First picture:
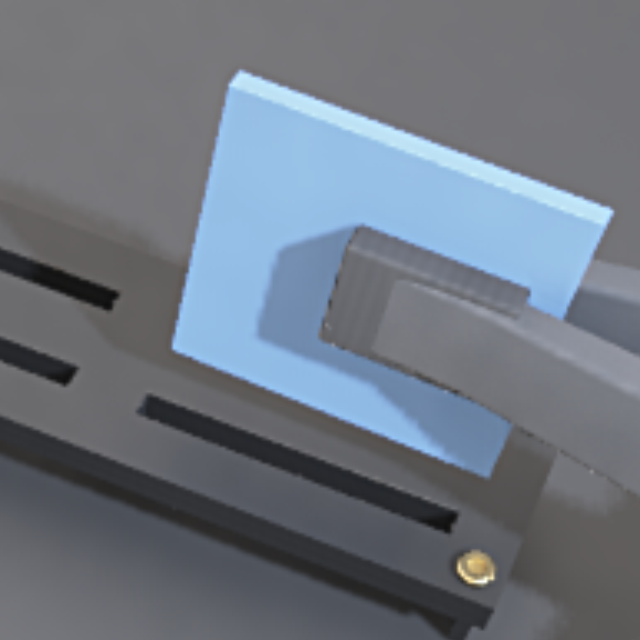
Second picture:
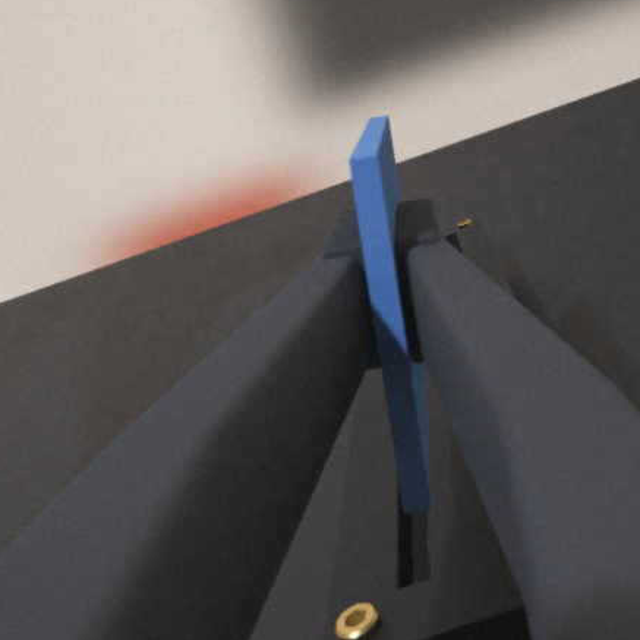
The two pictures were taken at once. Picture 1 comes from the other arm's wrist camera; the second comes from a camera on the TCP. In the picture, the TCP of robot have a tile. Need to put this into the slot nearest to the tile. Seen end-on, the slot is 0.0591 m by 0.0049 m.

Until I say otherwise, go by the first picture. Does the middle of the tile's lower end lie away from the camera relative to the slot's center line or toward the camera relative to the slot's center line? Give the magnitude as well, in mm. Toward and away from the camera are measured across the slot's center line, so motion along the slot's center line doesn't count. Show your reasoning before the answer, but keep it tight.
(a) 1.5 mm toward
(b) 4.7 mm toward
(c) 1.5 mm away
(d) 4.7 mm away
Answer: The first picture: bottom at (330, 406), slot at (295, 461)
The second picture: bottom at (416, 417), slot at (410, 477)
Let g be the gap along the axis, d the offset away from the first picture's camera, and s the offset to the right in the first picture
s ≈ 3.6 mm
In the first picture it looks 10.3 mm out along the axis: 0.57 g + 0.82 d - 0.01 s = 10.3
In the second picture it looks 8.6 mm out along the axis: 0.9 g - 0.45 s = 8.6
Solving: g = 11.4 mm, d = 4.7 mm
Answer: d
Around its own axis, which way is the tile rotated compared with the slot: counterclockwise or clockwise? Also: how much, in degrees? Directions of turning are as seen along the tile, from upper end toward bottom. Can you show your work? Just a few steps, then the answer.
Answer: Across its bottom, its midline runs from (175, 343) to (491, 471)
Matched to the slot, that would run from (174, 344) to (491, 469)
So it's rolled about 1° clockwise
Answer: Clockwise, 1 degree
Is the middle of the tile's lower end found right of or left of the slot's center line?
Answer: Right
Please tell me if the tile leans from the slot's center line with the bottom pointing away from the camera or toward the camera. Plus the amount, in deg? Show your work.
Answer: If it were straight, the tile would be seen about 37° from end-on
It's seen about 48° from end-on
Its upper end leans 48 - 37 = 11° away from the camera, so its bottom points toward the camera
Answer: Toward, 11 degrees
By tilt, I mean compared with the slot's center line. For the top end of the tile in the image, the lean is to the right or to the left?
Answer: right
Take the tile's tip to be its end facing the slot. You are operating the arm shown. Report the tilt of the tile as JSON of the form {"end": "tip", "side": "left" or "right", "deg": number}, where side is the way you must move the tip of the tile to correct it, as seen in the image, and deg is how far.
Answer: {"end": "tip", "side": "right", "deg": 3}
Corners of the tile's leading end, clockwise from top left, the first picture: (180, 336), (494, 463), (487, 479), (171, 350)
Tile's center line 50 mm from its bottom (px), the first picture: (414, 157)
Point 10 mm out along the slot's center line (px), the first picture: (303, 427)
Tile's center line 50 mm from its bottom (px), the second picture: (374, 143)
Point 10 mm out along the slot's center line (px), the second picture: (392, 426)
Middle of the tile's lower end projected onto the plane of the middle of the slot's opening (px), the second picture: (437, 476)
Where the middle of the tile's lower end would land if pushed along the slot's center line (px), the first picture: (320, 444)
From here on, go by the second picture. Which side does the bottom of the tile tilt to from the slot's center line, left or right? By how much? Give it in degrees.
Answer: Left, 11 degrees
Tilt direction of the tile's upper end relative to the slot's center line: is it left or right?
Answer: Right
